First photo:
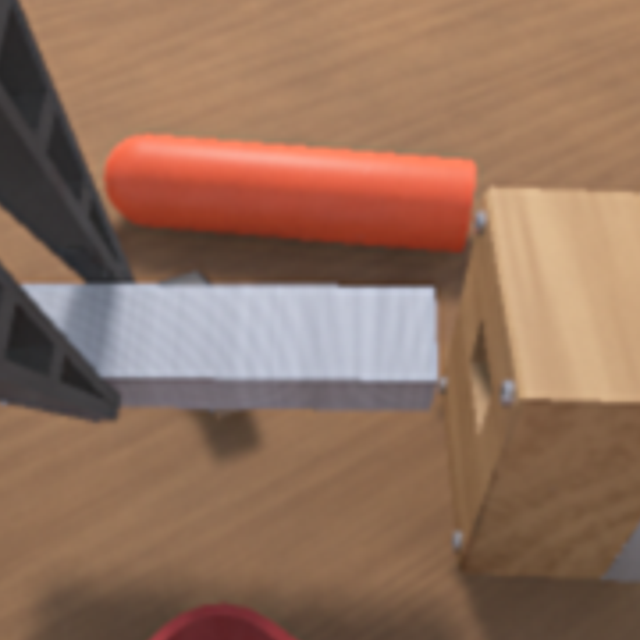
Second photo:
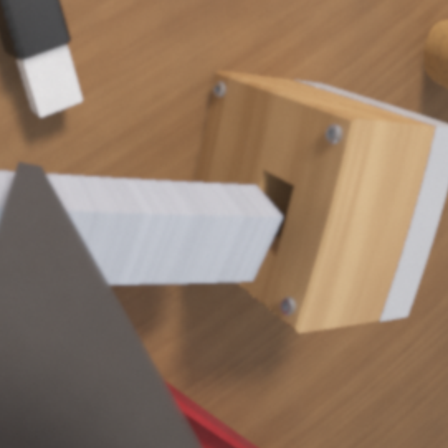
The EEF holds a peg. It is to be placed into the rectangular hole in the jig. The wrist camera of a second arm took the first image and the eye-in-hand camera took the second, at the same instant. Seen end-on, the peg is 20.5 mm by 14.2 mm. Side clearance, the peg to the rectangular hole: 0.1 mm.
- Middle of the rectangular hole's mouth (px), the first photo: [480, 375]
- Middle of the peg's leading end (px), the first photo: [431, 350]
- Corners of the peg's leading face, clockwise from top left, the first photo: [434, 288], [438, 380], [429, 411], [426, 324]
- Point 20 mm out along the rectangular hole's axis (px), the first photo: [386, 372]
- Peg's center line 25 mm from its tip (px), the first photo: [308, 349]
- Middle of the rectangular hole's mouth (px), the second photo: [270, 212]
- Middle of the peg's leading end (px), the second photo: [254, 233]
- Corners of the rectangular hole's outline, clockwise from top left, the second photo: [263, 169], [294, 185], [275, 256], [247, 237]
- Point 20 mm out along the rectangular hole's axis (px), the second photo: [212, 212]
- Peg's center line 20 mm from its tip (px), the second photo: [189, 232]
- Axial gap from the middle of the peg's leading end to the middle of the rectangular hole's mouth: 0.0119 m
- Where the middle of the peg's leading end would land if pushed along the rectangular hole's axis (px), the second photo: [288, 232]
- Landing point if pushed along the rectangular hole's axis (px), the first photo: [490, 352]
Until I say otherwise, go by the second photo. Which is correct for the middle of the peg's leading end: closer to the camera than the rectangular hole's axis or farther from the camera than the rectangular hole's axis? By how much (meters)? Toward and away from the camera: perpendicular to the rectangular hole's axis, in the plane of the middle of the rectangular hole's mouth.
0.0081 m closer
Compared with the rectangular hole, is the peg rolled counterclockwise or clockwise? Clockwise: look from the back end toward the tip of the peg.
Clockwise
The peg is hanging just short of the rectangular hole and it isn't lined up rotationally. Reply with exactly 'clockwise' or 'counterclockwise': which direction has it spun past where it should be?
clockwise
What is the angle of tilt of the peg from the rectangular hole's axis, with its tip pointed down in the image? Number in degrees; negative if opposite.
1
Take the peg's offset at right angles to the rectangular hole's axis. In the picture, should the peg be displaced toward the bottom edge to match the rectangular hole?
No
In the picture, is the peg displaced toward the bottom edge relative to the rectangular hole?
Yes
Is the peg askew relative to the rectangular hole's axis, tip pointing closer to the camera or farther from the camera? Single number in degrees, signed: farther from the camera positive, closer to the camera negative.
-2
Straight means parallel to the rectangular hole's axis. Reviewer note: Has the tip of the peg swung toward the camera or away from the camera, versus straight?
The tip has swung 2° toward the camera.
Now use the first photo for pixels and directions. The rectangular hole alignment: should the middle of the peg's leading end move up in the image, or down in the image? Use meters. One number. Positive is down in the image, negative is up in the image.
0.0048
